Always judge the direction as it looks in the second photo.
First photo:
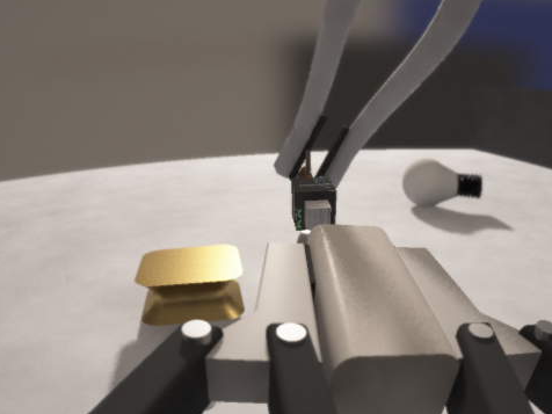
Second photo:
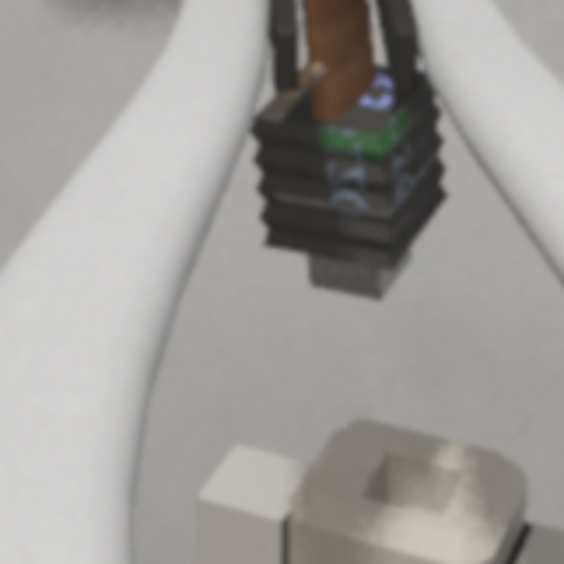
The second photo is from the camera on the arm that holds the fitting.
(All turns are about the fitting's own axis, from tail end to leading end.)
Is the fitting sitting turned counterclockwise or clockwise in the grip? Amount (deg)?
clockwise, 28 degrees
